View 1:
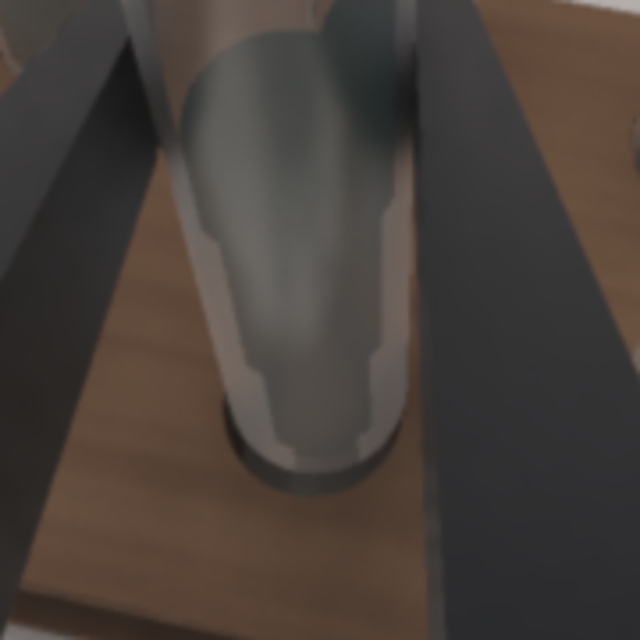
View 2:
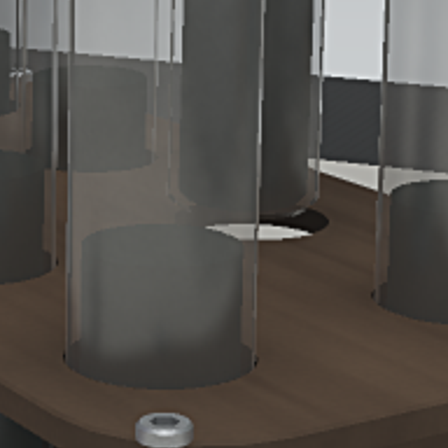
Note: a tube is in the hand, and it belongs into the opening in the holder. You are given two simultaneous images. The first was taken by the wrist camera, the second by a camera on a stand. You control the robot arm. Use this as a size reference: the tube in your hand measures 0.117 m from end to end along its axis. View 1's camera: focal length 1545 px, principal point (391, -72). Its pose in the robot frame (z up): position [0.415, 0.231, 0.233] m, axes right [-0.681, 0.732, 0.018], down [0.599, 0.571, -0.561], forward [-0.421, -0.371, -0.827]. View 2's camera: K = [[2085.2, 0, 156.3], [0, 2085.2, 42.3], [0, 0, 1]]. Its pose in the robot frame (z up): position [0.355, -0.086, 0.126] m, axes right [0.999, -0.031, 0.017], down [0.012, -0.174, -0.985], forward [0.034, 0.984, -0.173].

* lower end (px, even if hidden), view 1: (318, 385)
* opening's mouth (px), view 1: (313, 403)
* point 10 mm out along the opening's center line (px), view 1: (311, 376)
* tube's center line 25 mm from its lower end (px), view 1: (308, 305)
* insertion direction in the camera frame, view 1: [-0.02, 0.56, 0.83]
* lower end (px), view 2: (242, 201)
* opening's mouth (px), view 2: (251, 218)
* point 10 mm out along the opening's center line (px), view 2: (253, 147)
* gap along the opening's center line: 3 mm
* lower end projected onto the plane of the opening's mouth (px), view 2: (241, 219)
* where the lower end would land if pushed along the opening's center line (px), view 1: (318, 392)
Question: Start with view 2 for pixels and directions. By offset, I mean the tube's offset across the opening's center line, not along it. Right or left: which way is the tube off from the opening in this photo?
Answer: It's off to the left.
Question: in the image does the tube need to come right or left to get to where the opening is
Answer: right
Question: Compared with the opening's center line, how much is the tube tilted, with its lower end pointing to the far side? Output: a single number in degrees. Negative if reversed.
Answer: 1
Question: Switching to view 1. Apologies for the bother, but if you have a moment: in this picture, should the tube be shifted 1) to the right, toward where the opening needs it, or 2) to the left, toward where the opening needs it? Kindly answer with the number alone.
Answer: 2
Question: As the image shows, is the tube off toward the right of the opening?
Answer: Yes
